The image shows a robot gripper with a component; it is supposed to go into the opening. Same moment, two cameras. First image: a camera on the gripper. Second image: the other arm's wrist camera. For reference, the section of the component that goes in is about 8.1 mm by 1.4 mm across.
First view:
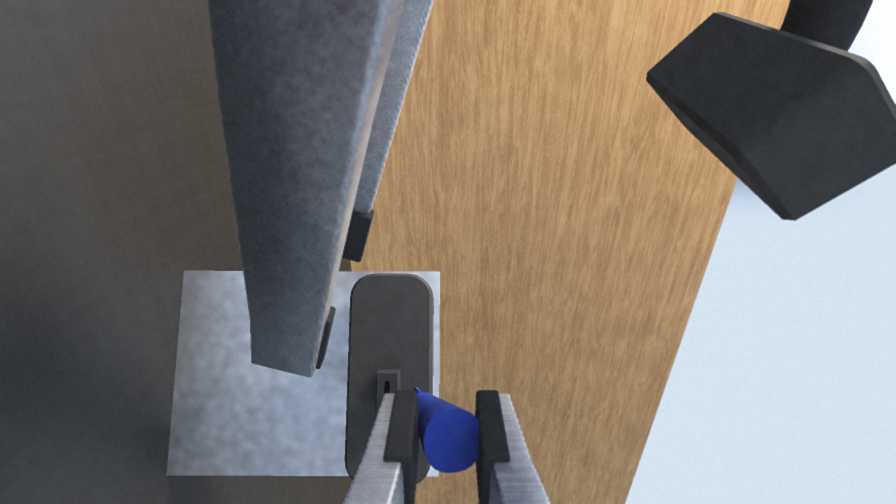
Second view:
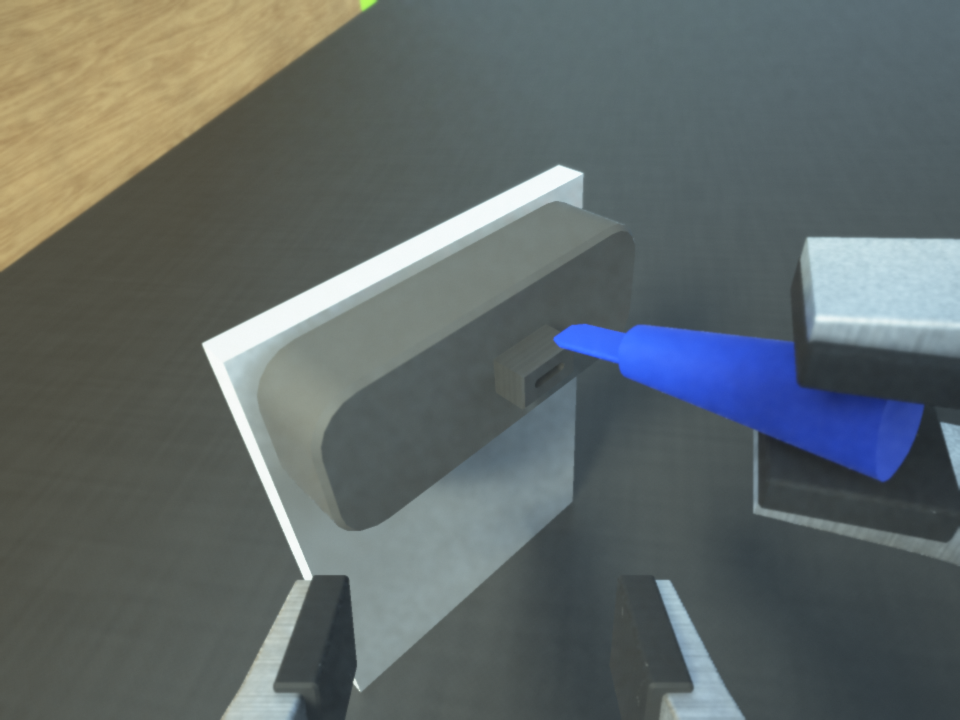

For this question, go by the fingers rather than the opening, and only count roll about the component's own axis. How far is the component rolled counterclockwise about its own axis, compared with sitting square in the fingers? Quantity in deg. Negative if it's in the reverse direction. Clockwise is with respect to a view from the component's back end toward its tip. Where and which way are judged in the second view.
0
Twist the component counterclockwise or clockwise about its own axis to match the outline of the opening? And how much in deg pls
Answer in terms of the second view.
0 degrees
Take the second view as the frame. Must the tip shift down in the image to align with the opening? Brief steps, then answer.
Tip at (563, 333), opening at (549, 374)
Gap along the axis ≈ 2.7 mm
Pushed straight in, it lands at (553, 327)
Its miss has a component of 42.6 px up in the image
Scale that way ≈ 5.03 px/mm
Offset = 42.6 / 5.03 = 8.5 mm
=> Yes
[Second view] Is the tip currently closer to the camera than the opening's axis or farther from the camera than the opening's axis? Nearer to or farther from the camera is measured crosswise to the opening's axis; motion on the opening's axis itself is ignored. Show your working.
The second view: tip at (563, 333), opening at (549, 374)
The first view: tip at (414, 396), opening at (386, 392)
Let g be the gap along the axis, d the offset away from the second view's camera, and s the offset downward in the second view
s ≈ -8.5 mm
In the second view it looks -1.7 mm out along the axis: 0.86 g + 0.5 d + 0.02 s = -1.7
In the first view it looks -5.2 mm out along the axis: 0.23 g + 0.95 d - 0.18 s = -5.2
Solving: g = 2.7 mm, d = -7.7 mm
=> Closer
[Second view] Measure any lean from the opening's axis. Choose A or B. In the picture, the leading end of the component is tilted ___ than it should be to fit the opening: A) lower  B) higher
A
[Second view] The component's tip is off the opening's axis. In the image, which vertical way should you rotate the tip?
Up
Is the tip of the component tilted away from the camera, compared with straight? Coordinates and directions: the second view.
Yes
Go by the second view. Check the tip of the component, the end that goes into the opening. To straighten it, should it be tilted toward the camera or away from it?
Toward the camera
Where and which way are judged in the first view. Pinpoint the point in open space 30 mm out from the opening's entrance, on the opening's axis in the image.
(373, 410)
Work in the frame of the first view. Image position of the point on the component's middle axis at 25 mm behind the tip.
(427, 410)
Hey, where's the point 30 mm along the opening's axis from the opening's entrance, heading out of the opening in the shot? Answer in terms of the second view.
(676, 448)
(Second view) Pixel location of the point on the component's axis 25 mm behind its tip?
(676, 361)
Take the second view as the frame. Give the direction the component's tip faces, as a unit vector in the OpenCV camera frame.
[-0.65, -0.22, 0.73]
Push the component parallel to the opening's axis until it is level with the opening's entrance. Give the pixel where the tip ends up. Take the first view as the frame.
(415, 394)
